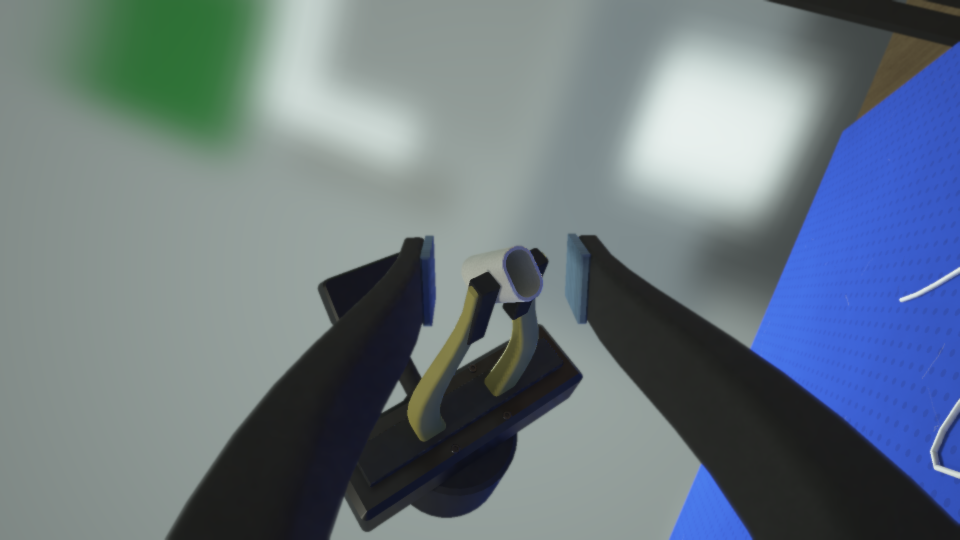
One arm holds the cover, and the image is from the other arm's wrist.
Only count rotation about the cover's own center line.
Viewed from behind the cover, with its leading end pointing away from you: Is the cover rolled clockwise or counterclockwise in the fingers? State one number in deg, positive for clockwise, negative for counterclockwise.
2.5
